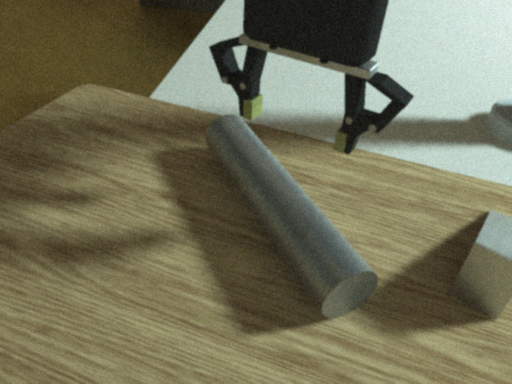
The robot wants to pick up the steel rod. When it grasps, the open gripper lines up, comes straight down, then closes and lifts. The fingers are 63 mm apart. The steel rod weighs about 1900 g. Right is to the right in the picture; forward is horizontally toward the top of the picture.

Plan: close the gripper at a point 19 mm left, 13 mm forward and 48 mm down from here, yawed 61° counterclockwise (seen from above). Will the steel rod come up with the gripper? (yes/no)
no
